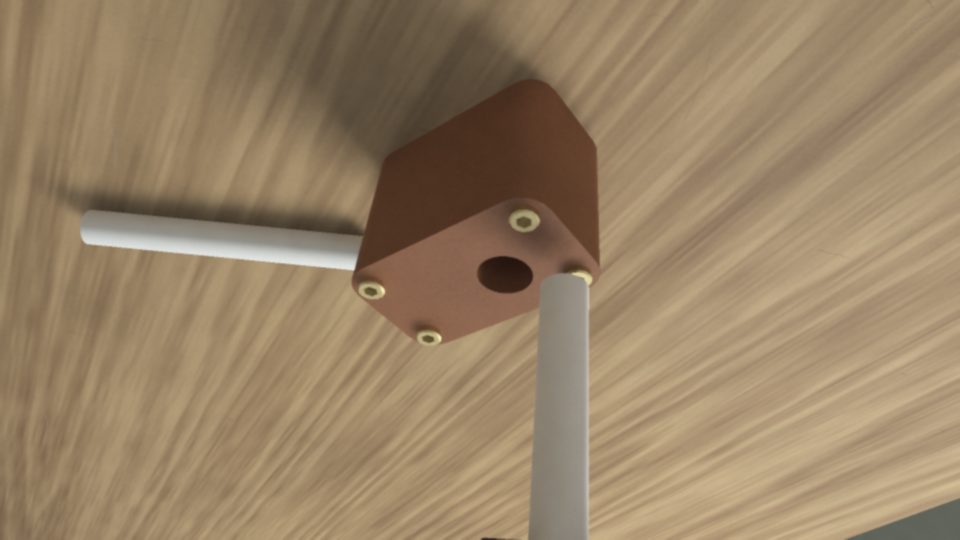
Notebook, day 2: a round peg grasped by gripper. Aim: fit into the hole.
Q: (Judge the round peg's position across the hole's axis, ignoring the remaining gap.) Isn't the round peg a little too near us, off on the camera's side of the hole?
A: Yes

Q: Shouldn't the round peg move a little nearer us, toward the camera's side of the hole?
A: No

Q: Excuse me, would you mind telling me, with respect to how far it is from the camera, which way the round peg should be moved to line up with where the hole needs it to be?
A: Farther from the camera

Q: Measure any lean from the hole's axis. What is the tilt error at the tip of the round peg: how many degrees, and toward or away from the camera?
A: 5° toward the camera

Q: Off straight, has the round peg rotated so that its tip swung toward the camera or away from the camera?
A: Toward the camera

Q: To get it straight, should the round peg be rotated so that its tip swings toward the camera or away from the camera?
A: Away from the camera

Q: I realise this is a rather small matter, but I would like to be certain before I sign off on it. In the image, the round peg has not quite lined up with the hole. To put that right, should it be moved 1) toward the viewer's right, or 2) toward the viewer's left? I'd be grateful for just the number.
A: 2

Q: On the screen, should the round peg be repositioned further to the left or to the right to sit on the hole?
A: It should be repositioned further to the left.

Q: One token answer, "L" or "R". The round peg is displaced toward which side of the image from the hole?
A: R
